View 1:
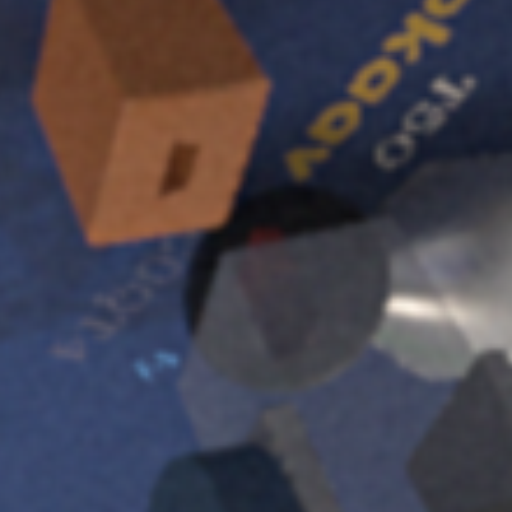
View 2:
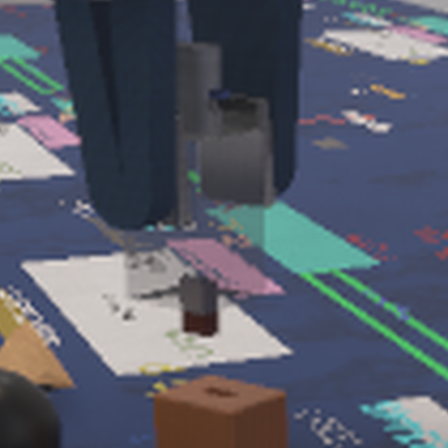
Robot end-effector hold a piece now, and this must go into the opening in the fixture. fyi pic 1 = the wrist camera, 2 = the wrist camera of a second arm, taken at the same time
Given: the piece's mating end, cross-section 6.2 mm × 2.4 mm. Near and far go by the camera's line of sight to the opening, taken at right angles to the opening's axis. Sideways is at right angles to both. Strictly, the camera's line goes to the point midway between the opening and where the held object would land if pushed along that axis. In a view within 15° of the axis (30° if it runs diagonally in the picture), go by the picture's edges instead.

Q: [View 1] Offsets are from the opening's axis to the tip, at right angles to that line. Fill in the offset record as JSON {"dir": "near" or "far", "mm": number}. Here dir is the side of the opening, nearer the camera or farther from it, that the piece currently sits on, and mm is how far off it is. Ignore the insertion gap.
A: {"dir": "far", "mm": 2.0}

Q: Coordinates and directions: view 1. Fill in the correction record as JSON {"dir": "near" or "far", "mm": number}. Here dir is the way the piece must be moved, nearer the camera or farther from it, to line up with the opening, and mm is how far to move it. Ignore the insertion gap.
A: {"dir": "near", "mm": 2.0}
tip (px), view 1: [258, 253]
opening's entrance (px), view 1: [179, 169]
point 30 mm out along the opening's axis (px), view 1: [316, 462]
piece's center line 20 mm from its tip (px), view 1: [355, 453]
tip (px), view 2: [198, 333]
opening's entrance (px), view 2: [219, 392]
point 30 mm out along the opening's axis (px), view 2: [208, 200]
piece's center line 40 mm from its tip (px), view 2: [187, 66]
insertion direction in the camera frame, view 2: [-0.01, 0.95, 0.30]
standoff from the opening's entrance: 10.1 mm
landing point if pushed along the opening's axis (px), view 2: [202, 397]
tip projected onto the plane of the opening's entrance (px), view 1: [214, 166]

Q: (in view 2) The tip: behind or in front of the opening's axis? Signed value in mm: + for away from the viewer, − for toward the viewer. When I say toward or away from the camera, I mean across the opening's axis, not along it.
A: -2.0

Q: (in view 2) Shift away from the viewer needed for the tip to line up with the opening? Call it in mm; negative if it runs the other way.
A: +2.0

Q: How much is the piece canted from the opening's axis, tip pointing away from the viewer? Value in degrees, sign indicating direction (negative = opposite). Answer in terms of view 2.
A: 0
